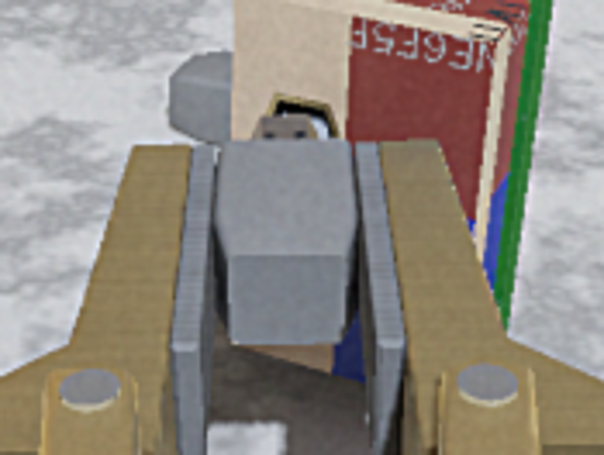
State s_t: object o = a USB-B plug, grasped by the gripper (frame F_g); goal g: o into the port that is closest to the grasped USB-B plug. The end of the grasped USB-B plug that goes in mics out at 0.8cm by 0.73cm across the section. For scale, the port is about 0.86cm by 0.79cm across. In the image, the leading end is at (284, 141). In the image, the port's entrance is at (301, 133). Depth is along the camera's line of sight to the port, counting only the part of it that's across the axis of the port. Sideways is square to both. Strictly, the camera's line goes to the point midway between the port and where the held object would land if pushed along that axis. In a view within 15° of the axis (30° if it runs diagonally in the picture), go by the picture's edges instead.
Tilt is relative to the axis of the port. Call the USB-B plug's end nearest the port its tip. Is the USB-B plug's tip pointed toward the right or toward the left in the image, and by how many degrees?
Toward the left, 19°
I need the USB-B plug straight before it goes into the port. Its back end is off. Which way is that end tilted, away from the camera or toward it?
Toward the camera.
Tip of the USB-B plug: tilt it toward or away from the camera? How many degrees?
Toward, 17°
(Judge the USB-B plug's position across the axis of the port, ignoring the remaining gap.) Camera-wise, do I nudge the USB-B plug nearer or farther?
farther
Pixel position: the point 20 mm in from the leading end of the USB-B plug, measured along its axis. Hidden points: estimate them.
(286, 226)
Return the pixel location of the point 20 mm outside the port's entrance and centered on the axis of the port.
(226, 208)
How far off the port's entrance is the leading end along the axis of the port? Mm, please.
4.9 mm
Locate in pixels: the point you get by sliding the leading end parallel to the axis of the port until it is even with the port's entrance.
(301, 124)
